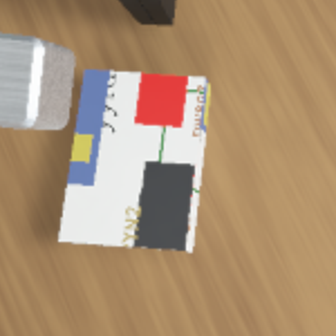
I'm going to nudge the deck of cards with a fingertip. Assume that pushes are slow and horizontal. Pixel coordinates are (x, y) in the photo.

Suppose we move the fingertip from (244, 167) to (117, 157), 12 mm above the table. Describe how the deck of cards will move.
It slides along with almost no turn.
